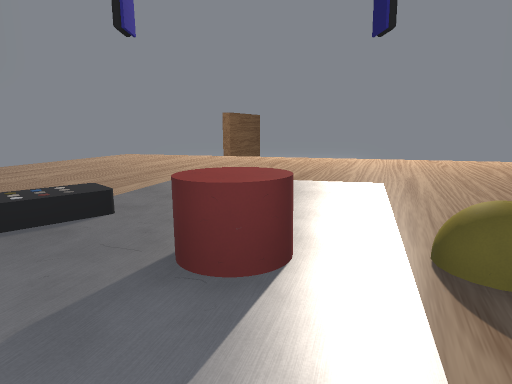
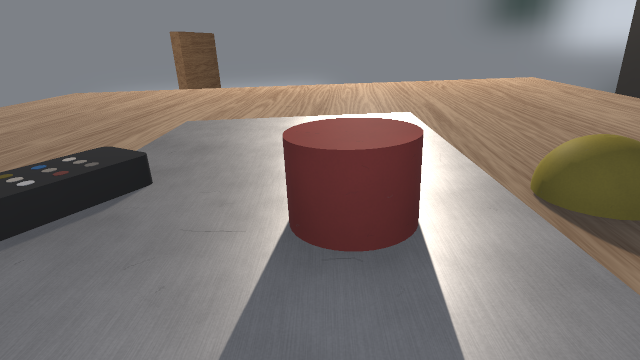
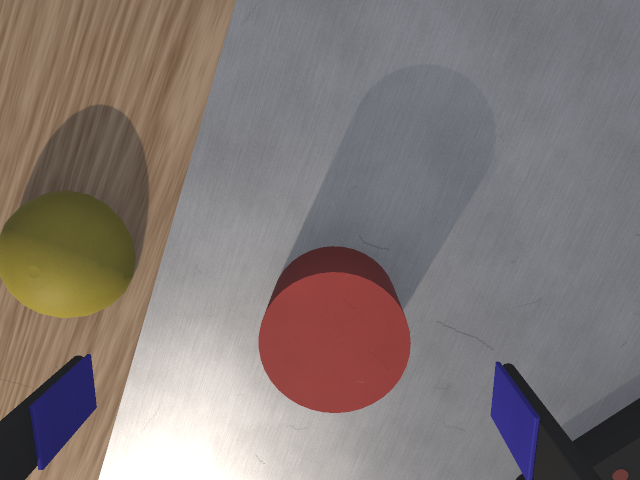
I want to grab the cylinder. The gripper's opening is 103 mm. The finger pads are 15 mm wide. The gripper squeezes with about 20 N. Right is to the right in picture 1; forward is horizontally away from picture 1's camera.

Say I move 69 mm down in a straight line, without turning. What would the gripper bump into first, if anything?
Nothing
